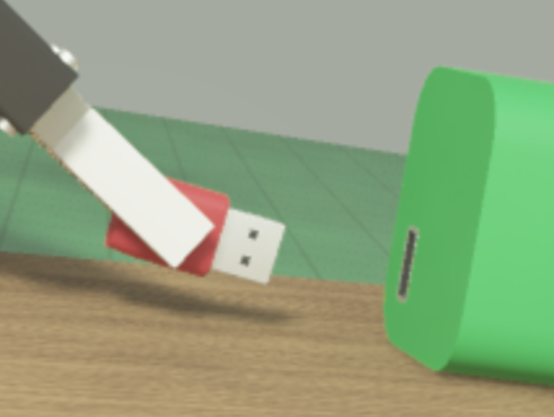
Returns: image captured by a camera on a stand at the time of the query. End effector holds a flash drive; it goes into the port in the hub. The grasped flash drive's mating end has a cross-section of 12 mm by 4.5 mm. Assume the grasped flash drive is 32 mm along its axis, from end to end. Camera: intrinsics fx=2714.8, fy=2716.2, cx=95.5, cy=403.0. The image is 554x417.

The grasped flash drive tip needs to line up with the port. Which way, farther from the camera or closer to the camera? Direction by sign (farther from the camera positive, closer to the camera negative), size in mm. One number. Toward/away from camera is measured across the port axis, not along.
-0.1
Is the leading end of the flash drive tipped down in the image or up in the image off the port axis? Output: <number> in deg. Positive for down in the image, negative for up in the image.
8
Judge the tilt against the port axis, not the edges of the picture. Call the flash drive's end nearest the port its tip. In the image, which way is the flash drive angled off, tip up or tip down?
Tip down
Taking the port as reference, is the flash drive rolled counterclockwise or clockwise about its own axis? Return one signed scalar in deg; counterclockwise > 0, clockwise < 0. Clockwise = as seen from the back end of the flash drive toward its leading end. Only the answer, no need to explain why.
0
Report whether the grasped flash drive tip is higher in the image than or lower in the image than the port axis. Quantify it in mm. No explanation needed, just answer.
Lower, 1.6 mm
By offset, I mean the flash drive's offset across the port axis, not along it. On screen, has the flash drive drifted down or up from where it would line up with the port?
Down
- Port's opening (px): (407, 264)
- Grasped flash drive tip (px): (274, 254)
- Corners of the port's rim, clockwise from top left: (409, 230), (416, 233), (405, 298), (398, 294)
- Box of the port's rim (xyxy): [398, 230, 416, 298]
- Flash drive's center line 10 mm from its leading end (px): (226, 240)
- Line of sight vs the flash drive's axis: 76°
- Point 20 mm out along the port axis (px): (308, 250)
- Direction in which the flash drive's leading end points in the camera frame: [0.95, 0.26, 0.20]
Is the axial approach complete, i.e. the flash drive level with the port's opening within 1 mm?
No
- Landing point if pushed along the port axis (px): (406, 272)
